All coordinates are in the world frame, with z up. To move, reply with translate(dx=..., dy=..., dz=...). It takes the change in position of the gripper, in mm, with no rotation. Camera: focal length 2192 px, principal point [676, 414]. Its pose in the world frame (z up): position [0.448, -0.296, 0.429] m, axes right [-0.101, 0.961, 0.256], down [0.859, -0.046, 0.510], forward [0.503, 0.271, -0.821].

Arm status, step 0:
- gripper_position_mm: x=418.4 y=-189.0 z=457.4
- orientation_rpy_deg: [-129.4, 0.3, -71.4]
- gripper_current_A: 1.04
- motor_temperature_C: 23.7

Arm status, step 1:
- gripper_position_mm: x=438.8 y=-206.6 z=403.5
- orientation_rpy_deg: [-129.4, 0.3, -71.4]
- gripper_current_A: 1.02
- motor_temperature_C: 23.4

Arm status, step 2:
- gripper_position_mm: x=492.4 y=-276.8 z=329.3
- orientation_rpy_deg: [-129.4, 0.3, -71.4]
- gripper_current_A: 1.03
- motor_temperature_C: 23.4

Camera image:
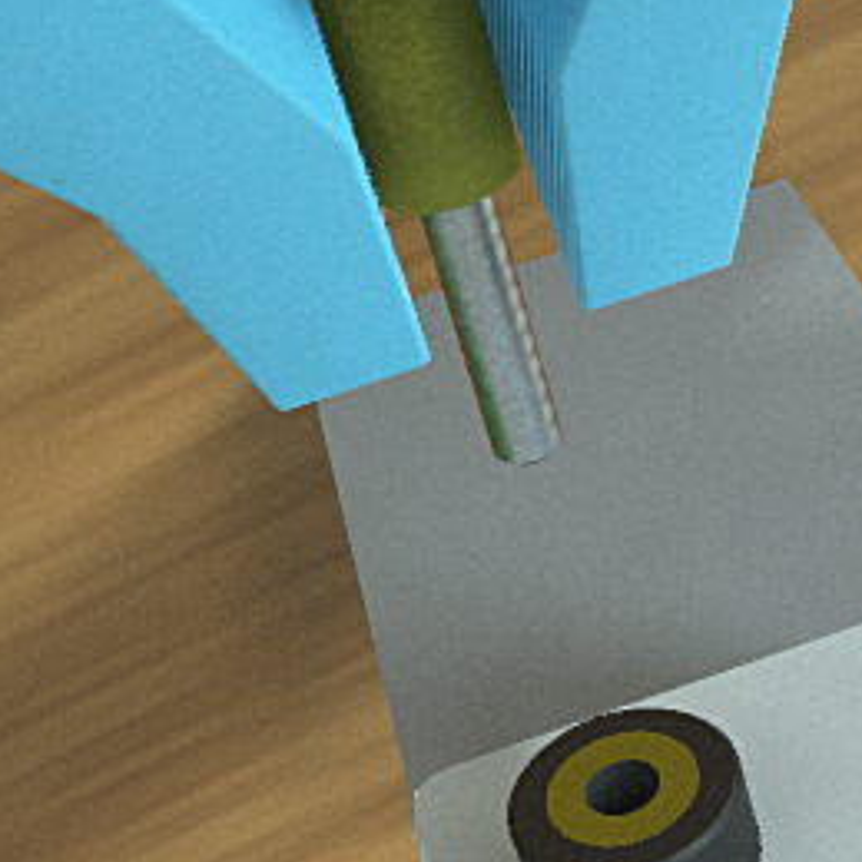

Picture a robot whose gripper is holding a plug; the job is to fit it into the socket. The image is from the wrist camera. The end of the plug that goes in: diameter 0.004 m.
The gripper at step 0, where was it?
x=418.4 y=-189.0 z=457.4
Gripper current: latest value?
1.03 A
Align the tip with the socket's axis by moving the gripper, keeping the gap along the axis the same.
translate(dx=0.3, dy=-0.8, dz=3.6)
